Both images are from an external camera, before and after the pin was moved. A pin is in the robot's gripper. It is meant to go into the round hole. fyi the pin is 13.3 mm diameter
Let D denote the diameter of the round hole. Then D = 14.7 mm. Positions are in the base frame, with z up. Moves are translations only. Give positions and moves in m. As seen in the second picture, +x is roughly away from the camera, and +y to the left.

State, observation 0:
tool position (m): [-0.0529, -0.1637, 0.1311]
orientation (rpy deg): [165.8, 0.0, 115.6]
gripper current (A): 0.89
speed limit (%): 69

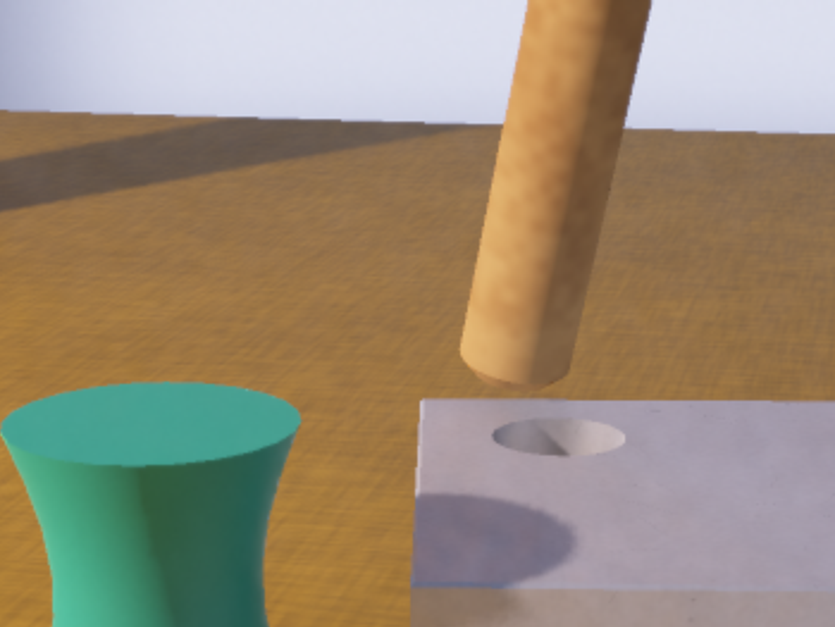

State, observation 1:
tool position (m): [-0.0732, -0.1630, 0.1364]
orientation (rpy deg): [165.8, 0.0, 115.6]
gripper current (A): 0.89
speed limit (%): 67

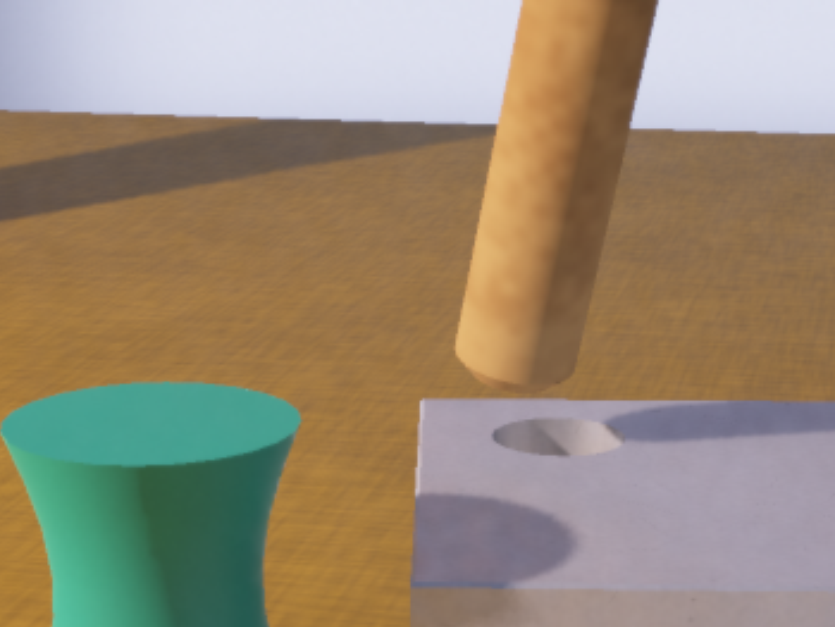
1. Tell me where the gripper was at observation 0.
[-0.0529, -0.1637, 0.1311]
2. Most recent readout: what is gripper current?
0.89 A
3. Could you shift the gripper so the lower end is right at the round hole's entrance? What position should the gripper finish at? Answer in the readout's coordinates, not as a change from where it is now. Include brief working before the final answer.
Now at [-0.0732, -0.1630, 0.1364]
Move by [0.0007, -0.0054, -0.0073]
x: -0.0732 + 0.0007 = -0.0725
y: -0.1630 - 0.0054 = -0.1684
z: 0.1364 - 0.0073 = 0.1291
Answer: [-0.0725, -0.1684, 0.1291]
